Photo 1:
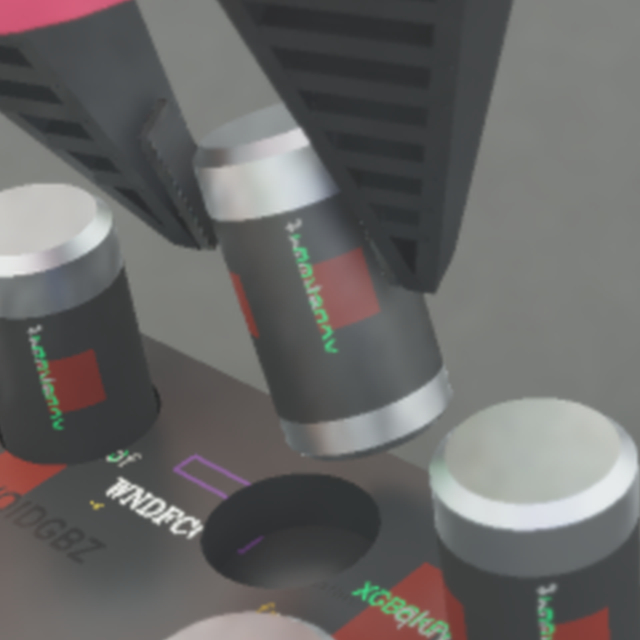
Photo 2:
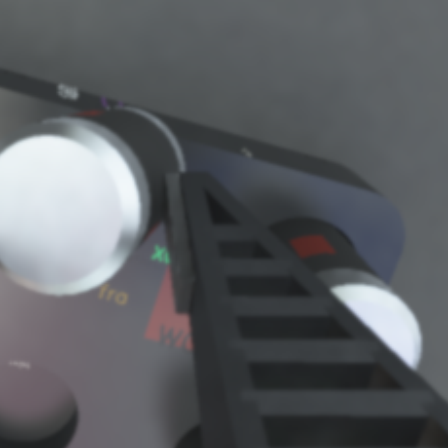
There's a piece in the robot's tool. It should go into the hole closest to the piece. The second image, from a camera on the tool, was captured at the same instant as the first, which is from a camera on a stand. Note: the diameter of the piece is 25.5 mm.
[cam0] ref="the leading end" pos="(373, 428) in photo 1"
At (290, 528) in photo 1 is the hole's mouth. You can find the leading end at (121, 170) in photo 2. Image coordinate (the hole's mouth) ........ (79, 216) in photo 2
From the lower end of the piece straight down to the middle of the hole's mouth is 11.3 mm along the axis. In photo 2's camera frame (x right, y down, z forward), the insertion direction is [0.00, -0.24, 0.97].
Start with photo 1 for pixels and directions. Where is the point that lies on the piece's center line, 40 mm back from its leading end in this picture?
(290, 169)
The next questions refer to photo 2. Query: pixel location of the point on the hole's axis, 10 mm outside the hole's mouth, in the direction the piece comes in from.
(79, 232)
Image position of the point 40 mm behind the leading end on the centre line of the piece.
(63, 203)
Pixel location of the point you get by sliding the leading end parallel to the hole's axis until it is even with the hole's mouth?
(119, 156)
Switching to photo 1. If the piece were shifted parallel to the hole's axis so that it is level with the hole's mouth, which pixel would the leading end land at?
(381, 488)
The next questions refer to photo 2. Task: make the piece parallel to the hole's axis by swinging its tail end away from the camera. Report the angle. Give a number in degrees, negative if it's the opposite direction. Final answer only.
9
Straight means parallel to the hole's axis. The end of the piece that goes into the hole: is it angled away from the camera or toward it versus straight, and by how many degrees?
Away from the camera, 9°
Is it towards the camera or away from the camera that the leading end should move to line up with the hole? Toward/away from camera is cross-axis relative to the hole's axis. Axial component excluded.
Away
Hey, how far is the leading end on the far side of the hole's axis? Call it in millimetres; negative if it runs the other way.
-12.6
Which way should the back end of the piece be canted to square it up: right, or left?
It should be canted right.
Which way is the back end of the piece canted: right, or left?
It's canted left.
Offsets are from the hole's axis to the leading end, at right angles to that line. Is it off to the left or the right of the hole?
right
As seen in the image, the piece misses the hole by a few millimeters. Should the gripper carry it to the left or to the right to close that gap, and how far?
To the left, 9.6 mm
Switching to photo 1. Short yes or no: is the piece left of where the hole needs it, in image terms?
No
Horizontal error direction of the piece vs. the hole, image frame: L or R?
R
